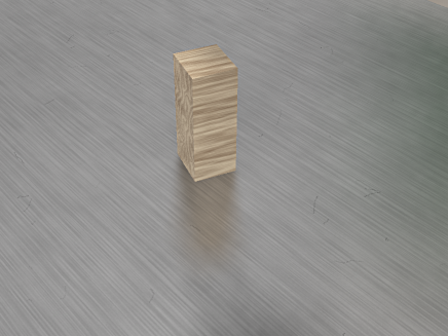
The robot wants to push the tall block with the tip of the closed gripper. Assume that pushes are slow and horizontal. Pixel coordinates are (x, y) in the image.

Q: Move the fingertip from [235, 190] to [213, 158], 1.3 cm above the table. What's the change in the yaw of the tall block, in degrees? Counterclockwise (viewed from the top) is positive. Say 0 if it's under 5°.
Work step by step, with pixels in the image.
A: In the image, it goes mostly up.
The center of mass is at [205, 114]. Projected to the push's height, it's at [205, 147].
The push's line passes through the center of mass.
Pushing up, through the center of mass, slides it with almost no turn.
Answer: 0
